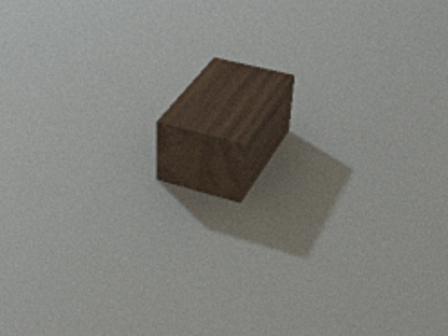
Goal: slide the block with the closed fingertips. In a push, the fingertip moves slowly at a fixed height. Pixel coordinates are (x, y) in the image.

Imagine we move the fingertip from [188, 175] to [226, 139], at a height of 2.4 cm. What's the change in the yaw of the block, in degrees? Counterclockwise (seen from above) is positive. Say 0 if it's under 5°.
13
